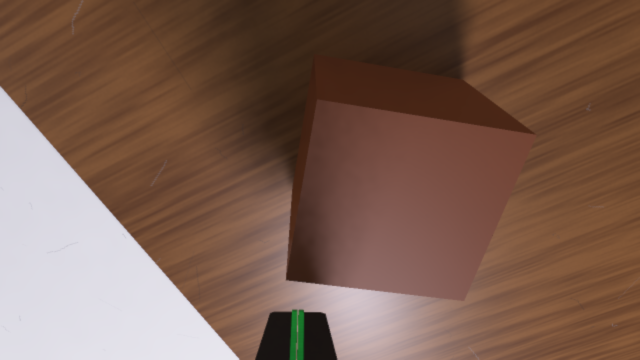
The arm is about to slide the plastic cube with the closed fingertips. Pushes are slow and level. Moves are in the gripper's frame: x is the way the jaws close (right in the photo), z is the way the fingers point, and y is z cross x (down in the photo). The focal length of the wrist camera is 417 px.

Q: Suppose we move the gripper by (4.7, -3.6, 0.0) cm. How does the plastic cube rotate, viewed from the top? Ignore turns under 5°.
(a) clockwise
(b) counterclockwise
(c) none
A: b

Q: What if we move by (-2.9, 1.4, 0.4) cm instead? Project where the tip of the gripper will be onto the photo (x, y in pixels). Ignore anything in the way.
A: (201, 347)

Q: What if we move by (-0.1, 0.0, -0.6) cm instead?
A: (292, 339)

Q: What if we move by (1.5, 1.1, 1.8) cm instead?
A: (342, 307)
